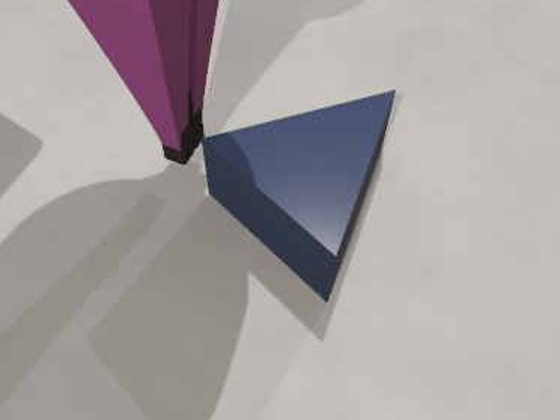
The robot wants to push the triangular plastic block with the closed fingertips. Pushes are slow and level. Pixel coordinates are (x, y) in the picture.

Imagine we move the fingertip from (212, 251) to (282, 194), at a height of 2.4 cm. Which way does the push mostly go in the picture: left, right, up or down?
right

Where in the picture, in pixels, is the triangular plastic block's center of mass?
(309, 184)

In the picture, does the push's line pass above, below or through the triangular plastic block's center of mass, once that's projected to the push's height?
Through it

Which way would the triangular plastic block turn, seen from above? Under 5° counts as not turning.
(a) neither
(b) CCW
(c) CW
a
